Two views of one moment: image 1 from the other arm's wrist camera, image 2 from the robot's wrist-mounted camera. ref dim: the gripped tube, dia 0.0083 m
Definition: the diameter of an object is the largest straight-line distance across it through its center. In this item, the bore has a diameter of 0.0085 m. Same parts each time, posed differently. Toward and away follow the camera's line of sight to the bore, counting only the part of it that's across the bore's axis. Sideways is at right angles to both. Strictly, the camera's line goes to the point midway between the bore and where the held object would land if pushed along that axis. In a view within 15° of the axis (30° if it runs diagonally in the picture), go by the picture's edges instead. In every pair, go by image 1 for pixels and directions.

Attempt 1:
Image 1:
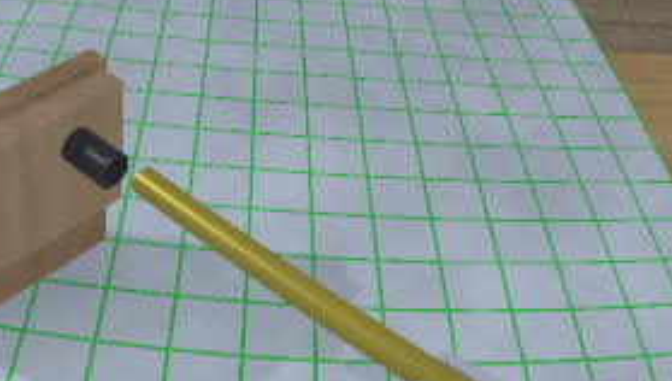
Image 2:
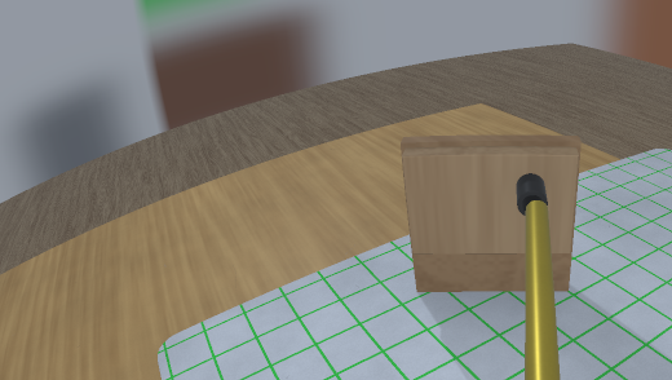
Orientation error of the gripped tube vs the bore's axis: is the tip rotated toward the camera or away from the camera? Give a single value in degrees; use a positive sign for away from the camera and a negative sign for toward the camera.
2.0

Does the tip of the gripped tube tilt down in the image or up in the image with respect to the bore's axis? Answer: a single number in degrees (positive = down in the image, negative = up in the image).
-1.5

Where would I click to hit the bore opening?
[115, 171]

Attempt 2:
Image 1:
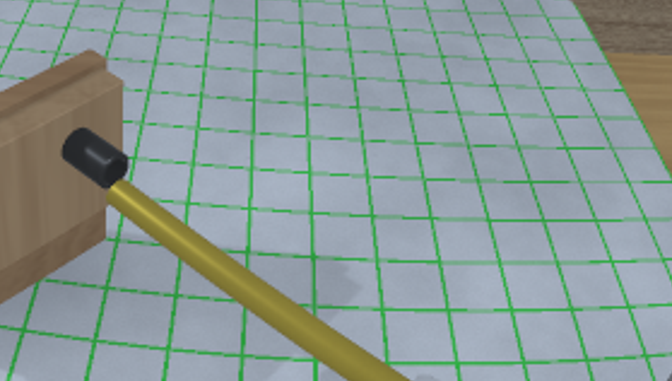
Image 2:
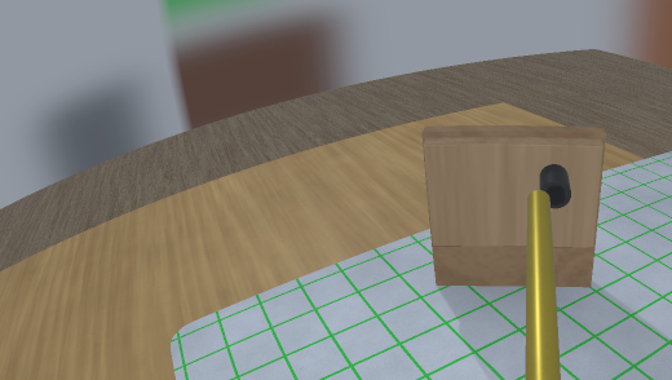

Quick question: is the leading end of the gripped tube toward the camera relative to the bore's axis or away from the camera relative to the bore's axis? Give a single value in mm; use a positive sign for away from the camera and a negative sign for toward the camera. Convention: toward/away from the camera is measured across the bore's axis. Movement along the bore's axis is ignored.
-6

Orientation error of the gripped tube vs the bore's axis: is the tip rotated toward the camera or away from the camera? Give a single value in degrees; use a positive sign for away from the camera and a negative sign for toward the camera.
-1.9

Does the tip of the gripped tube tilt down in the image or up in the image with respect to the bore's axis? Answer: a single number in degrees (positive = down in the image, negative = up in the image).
-1.8

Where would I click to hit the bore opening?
[115, 171]

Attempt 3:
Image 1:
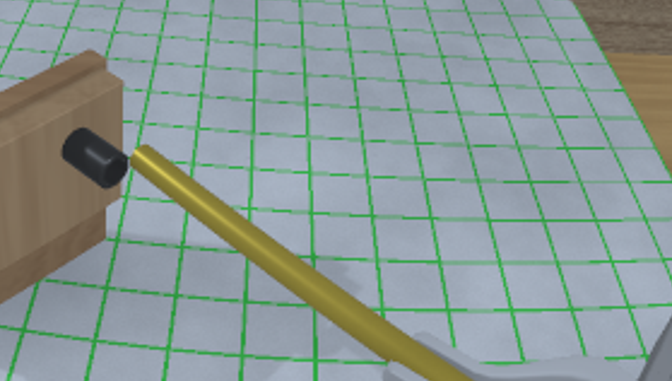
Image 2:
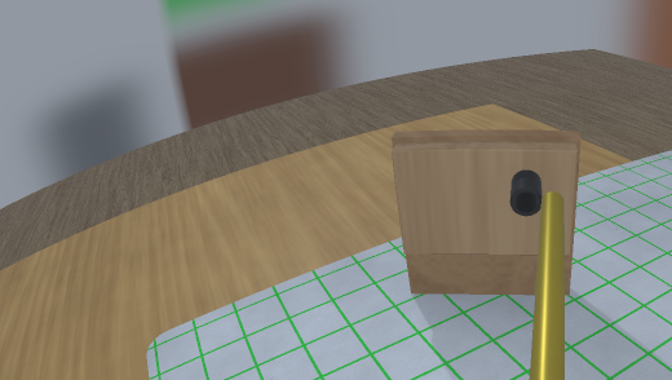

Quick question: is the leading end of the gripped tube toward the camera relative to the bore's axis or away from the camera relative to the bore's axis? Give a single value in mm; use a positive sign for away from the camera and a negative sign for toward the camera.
5

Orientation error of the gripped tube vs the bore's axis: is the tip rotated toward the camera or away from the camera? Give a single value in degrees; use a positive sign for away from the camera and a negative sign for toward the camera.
0.2

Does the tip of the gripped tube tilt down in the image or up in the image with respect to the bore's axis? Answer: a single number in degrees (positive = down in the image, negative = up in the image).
-3.9

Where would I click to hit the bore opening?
[115, 171]

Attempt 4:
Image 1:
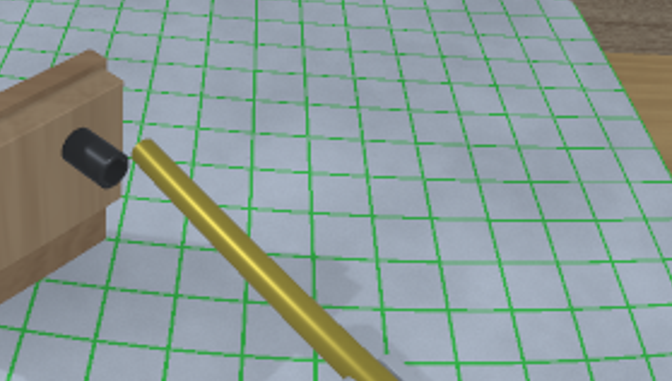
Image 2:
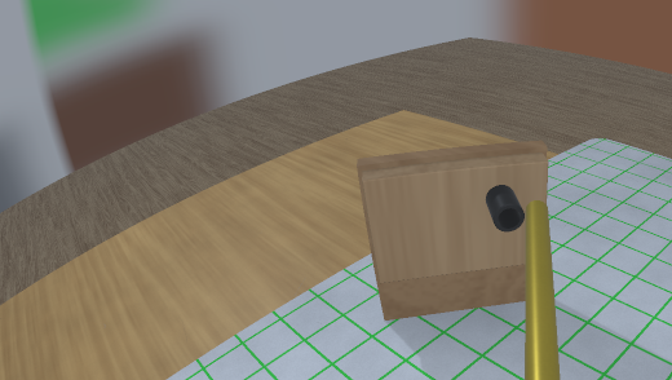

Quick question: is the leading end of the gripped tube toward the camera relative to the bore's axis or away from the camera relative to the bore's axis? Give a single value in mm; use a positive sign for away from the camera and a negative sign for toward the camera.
4

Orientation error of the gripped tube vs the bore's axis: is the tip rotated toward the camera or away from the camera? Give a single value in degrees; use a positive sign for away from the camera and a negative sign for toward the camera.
9.7

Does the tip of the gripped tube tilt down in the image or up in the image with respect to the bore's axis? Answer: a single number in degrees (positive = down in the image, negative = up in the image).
-9.9

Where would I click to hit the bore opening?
[115, 171]

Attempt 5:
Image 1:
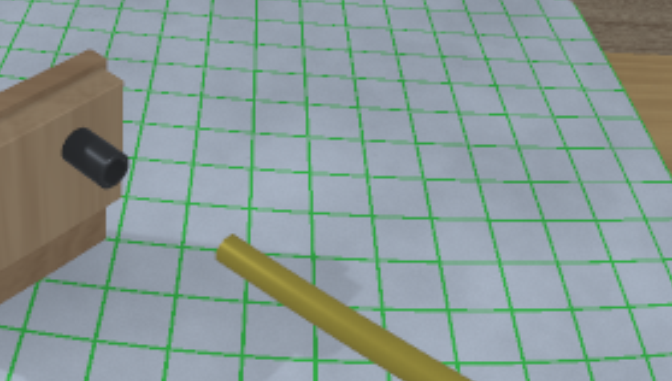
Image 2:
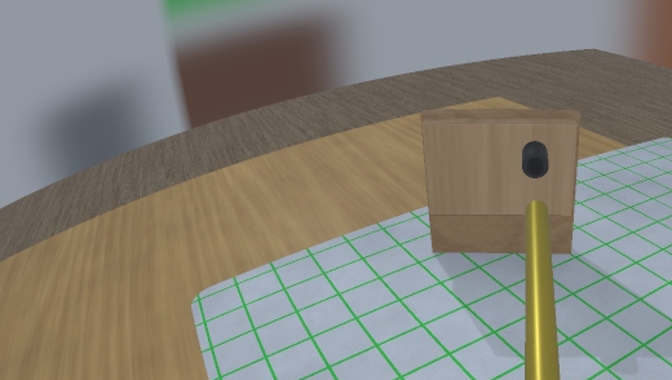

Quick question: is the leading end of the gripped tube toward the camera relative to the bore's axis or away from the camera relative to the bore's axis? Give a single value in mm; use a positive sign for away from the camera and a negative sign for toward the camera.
0

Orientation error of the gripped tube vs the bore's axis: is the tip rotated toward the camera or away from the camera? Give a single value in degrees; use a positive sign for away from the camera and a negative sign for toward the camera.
0.0

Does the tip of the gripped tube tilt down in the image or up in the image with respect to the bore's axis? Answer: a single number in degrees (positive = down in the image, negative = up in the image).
0.0

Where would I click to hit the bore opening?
[115, 171]

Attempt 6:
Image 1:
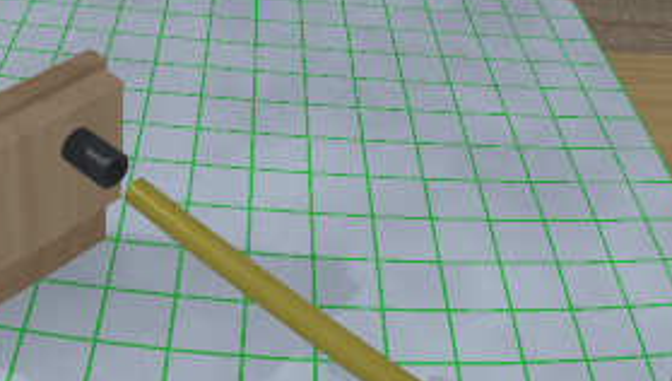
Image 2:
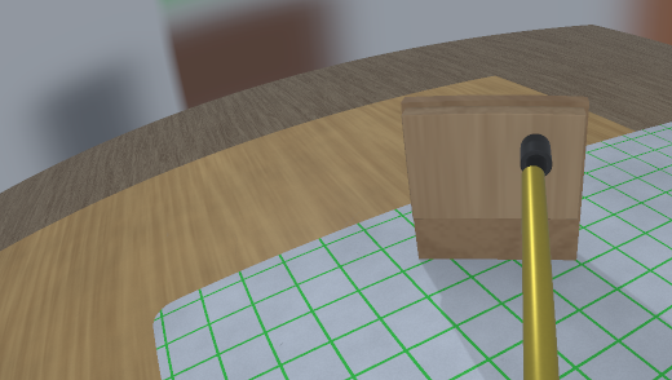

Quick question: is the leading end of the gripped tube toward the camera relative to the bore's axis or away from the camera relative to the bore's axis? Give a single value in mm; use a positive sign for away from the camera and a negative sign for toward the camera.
-1

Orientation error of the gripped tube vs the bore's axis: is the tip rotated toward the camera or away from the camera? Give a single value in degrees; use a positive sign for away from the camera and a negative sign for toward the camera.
-5.2

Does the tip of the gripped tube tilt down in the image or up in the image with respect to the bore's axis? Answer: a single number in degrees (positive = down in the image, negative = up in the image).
-3.2

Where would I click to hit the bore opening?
[115, 171]
